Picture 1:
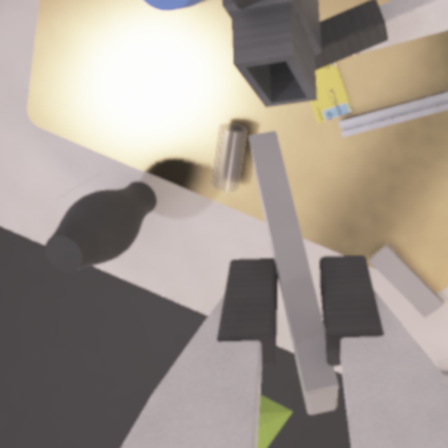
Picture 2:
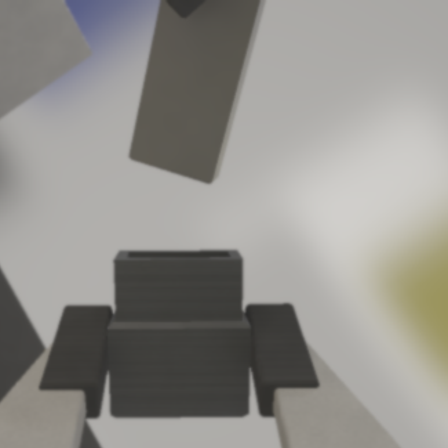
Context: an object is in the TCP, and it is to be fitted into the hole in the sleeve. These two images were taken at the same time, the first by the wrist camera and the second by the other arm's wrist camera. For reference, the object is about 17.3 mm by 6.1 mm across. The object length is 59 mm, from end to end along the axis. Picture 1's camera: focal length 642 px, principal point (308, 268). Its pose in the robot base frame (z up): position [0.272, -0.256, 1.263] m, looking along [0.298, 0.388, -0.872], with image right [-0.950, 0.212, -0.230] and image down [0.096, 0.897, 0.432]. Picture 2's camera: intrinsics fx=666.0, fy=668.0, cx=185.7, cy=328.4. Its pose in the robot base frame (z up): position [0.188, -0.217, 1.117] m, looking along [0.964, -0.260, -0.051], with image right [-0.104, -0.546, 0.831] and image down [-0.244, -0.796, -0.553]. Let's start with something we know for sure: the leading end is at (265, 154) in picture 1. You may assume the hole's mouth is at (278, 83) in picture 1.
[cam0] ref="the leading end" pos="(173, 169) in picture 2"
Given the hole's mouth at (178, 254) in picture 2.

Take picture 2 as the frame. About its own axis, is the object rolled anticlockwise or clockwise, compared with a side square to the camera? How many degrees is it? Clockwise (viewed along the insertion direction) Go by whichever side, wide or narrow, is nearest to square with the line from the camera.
clockwise, 12 degrees
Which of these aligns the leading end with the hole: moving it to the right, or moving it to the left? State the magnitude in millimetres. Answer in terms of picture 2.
right, 1 mm
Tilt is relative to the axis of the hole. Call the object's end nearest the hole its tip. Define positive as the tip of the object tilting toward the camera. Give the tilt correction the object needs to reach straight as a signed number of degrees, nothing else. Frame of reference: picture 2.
13
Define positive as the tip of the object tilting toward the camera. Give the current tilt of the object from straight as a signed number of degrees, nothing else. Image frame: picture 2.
-13
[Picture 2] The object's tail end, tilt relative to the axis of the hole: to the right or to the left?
right
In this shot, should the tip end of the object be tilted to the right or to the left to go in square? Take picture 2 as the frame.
It should be tilted to the right.
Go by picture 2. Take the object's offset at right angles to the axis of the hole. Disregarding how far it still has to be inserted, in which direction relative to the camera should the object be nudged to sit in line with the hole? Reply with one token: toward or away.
toward
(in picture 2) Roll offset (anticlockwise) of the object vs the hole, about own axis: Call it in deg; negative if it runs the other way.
-14
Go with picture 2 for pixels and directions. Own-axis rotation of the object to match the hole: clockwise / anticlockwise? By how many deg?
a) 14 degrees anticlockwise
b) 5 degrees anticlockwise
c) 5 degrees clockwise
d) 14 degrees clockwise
a
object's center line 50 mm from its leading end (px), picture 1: (312, 359)
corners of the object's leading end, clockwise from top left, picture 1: (251, 134), (273, 130), (278, 172), (258, 176)
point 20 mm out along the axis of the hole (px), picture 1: (282, 167)
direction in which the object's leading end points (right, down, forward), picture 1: [-0.21, -0.88, 0.42]
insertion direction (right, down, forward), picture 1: [-0.05, -0.99, 0.15]
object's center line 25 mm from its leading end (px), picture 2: (205, 35)
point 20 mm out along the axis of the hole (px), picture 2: (177, 149)
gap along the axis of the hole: 16 mm
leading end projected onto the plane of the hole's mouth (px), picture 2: (174, 251)
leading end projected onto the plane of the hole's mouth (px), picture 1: (262, 87)
